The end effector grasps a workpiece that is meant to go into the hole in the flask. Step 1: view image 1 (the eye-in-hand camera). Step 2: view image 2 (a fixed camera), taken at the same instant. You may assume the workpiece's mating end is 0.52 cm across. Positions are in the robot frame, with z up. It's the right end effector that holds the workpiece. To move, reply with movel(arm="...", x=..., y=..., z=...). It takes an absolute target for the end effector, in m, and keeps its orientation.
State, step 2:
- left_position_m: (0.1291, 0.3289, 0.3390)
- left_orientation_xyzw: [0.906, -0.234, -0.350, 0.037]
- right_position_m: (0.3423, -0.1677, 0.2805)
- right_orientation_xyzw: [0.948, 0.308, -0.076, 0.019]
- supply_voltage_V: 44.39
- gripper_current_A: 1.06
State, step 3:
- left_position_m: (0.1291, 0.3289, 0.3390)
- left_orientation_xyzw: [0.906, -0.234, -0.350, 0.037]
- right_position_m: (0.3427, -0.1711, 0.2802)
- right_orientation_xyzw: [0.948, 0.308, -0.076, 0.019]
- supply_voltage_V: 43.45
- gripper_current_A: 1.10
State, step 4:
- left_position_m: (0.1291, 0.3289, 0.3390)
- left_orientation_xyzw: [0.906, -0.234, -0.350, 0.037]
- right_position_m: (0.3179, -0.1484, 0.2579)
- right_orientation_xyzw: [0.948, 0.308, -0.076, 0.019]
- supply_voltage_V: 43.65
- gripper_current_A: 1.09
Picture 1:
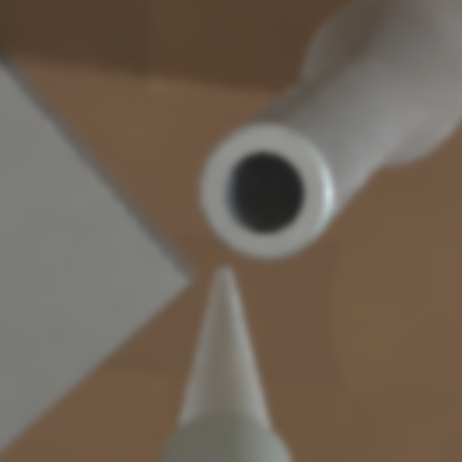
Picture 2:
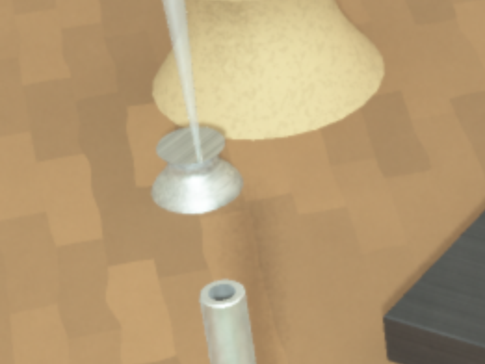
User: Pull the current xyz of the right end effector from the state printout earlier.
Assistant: (0.3179, -0.1484, 0.2579)

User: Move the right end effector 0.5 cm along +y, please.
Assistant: movel(arm="right", x=0.3179, y=-0.1434, z=0.2579)
